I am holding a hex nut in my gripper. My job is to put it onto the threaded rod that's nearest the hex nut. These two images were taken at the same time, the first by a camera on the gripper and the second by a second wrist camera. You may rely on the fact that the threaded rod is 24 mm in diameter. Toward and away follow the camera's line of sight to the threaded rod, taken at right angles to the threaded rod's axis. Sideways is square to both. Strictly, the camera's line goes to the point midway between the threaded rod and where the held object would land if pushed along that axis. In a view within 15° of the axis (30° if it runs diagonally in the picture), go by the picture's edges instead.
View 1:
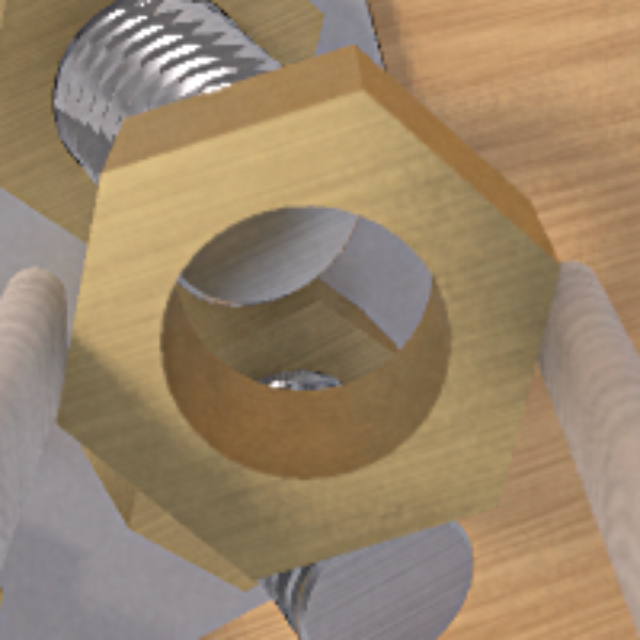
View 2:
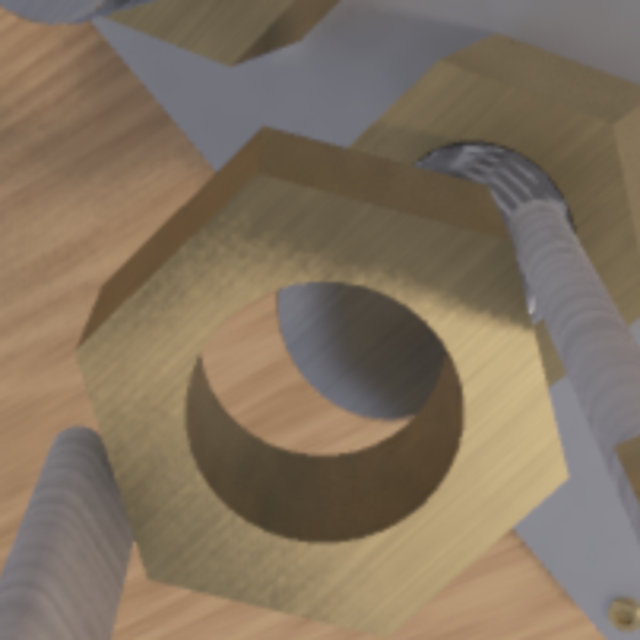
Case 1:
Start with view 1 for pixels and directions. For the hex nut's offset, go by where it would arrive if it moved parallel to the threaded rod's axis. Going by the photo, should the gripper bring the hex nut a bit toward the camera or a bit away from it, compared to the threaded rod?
A bit toward the camera, 0.8 mm.

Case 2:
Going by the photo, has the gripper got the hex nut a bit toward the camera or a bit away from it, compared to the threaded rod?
A bit away from the camera, 0.8 mm.

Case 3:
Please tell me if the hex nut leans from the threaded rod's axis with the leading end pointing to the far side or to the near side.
Far side

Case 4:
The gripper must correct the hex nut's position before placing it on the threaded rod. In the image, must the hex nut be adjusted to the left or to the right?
To the right

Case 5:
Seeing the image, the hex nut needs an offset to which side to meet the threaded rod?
The right

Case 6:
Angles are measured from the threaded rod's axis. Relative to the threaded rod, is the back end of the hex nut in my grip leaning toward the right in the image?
No

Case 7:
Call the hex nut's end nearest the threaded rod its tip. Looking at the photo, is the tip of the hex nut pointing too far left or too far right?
It's pointing too far right.

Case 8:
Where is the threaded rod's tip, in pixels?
[264, 205]

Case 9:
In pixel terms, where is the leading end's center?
[304, 270]

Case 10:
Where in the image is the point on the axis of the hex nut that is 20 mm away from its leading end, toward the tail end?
[305, 344]

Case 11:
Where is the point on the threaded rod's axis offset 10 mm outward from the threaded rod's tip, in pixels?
[305, 248]

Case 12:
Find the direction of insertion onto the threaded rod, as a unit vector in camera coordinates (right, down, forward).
[-0.41, -0.41, 0.81]

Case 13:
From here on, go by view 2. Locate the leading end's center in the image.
[323, 340]

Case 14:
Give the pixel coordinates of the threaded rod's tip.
[371, 321]

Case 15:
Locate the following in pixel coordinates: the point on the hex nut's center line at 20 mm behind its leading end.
[324, 413]

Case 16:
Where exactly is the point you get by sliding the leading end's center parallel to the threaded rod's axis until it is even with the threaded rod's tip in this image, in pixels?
[370, 305]

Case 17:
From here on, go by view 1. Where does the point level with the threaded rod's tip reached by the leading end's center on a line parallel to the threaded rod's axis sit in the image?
[258, 221]

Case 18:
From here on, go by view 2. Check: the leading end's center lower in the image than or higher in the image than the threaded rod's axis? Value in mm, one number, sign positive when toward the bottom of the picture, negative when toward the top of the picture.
-1.4

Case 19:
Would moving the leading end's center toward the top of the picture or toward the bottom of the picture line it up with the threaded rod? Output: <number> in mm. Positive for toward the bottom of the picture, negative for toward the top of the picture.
1.4
